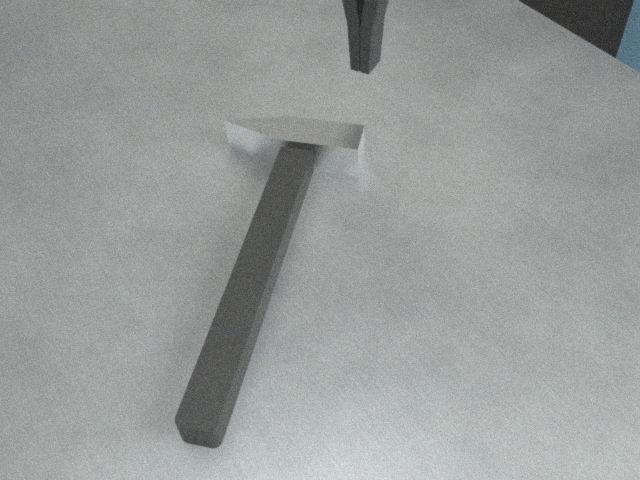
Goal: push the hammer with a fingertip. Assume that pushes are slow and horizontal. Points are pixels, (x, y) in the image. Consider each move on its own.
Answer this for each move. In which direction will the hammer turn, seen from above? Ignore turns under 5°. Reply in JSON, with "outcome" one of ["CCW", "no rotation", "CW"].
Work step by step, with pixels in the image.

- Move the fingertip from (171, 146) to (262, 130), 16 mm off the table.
Center of mass: (300, 158)
Looking along the push, its line passes 23 mm left of the center of mass.
Pushing on the left turns it clockwise.
Answer: {"outcome": "CW"}

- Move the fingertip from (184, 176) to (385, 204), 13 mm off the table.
Center of mass: (300, 158)
Looking along the push, its line passes 29 mm right of the center of mass.
Pushing on the right turns it counterclockwise.
Answer: {"outcome": "CCW"}
